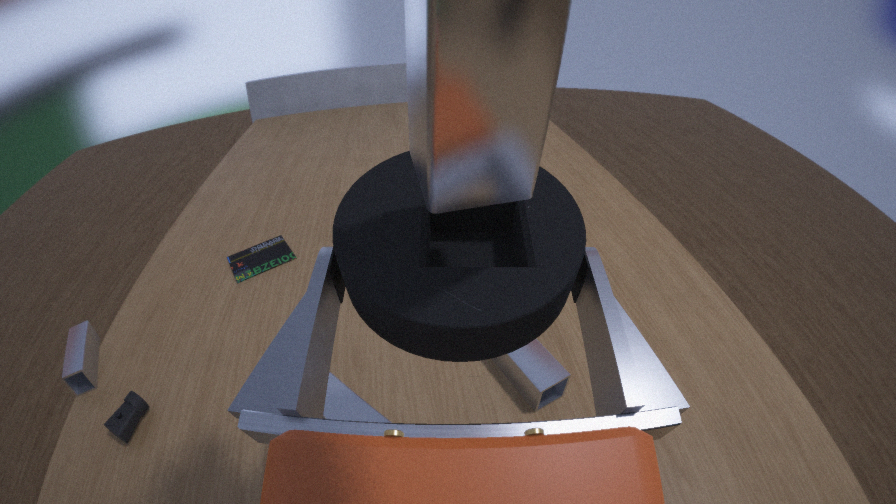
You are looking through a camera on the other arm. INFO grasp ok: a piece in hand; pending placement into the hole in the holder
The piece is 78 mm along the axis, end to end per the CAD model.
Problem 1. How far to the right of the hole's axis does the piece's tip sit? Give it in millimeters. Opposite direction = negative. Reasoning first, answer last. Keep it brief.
Tip at [468, 171], hole at [475, 225]
Gap along the axis ≈ 21.5 mm
Pushed straight in, it lands at [466, 222]
Its miss has a component of 9.6 px left
Scale that way ≈ 3.05 px/mm
Offset = 9.6 / 3.05 = 3.1 mm
Final answer: -3.1
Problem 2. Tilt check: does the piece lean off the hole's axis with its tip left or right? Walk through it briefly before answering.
Tip at [468, 171]
30 mm back along its center line: [475, 78]
If it were straight, that would be at [472, 77]
The difference has a component of 3.3 px right
At about 4.06 px/mm, that's 3.3 / 4.06 = 0.8 mm
Its back end leans asin(0.8 / 30) = 2° that way, so its tip points left
Final answer: left
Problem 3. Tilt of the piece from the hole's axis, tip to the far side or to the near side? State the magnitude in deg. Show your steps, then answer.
If it were straight, the piece would be seen about 52° from end-on
It's seen about 51° from end-on
Its back end leans 52 - 51 = 1° to the near side, so its tip points to the far side
Final answer: 1° to the far side
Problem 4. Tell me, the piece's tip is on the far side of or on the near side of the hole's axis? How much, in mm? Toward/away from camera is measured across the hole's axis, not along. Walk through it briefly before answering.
Tip at [468, 171], hole at [475, 225]
Gap along the axis ≈ 21.5 mm
Pushed straight in, it lands at [466, 222]
Its miss has a component of 1.9 px to the far side
Scale that way ≈ 2.17 px/mm
Offset = 1.9 / 2.17 = 0.9 mm
Final answer: 0.9 mm to the far side
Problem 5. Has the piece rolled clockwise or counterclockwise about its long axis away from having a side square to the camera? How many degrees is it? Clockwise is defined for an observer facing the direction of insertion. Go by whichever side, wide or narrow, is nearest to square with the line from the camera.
19° counterclockwise
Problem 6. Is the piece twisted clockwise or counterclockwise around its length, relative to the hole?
counterclockwise
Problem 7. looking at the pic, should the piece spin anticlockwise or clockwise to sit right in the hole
clockwise
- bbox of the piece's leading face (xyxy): [408, 137, 535, 214]
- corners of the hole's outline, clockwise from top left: [428, 193], [517, 194], [529, 262], [425, 262]
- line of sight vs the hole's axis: 45°
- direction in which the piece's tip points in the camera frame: [-0.03, 0.63, 0.77]
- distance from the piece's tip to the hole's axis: 3.3 mm
